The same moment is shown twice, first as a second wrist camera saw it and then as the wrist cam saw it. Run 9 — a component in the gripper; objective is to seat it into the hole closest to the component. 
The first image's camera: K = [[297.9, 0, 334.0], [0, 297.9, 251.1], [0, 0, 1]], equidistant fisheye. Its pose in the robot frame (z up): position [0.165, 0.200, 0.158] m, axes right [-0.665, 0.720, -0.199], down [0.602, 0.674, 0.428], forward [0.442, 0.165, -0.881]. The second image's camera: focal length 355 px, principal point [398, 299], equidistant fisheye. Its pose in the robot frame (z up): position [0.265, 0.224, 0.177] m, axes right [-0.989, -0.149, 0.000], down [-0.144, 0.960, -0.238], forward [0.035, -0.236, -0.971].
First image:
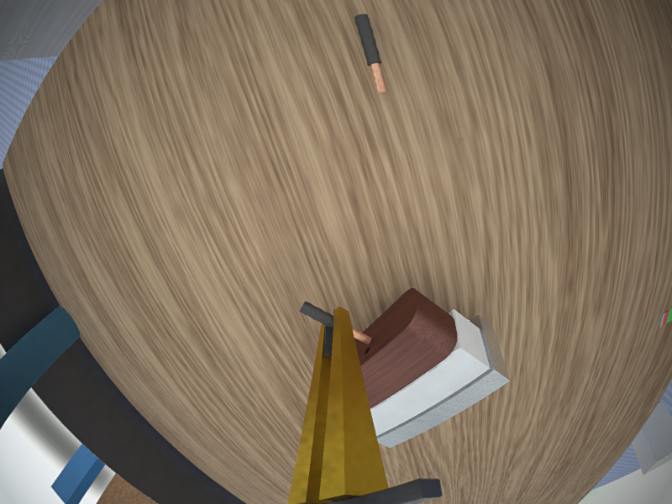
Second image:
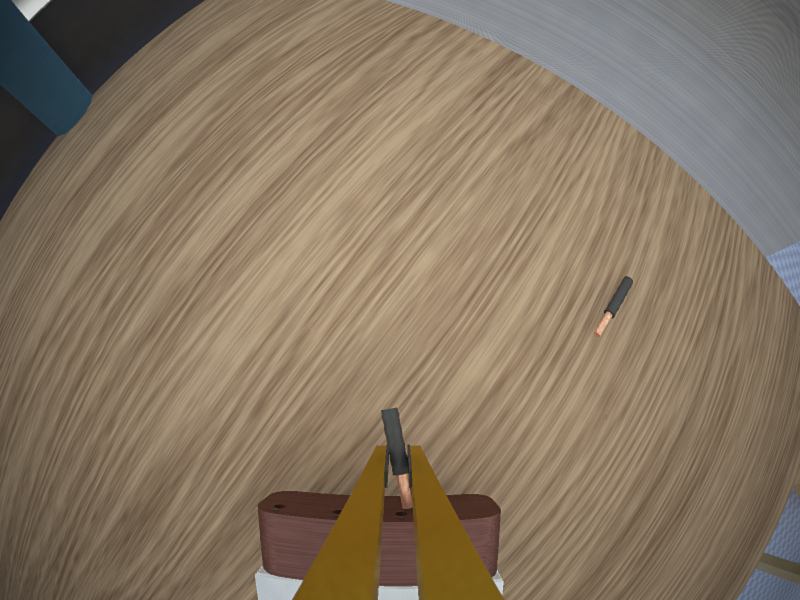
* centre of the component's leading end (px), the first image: [369, 341]
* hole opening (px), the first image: [367, 350]
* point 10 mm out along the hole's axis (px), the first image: [352, 341]
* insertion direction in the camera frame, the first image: [0.81, 0.58, 0.10]
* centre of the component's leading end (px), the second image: [408, 507]
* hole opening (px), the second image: [401, 513]
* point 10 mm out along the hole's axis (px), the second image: [401, 491]
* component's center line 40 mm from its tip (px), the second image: [390, 415]
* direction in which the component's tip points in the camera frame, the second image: [0.18, 0.94, -0.29]
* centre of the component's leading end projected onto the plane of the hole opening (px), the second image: [408, 509]
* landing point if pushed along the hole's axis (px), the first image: [371, 342]

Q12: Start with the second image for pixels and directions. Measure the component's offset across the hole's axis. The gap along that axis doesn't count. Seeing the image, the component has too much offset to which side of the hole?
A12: The right

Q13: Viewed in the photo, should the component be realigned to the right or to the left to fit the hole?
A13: Left

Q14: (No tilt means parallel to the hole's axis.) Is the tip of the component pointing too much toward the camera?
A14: Yes

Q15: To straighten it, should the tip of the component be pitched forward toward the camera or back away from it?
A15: The tip should be pitched back away from the camera.

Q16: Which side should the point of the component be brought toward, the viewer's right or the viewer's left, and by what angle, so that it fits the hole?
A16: The viewer's left, 11°

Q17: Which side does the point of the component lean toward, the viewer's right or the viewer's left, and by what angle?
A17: The viewer's right, 11°

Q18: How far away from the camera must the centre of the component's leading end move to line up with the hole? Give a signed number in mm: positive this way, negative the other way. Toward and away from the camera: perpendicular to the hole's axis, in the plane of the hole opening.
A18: -5

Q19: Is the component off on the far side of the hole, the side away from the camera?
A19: Yes
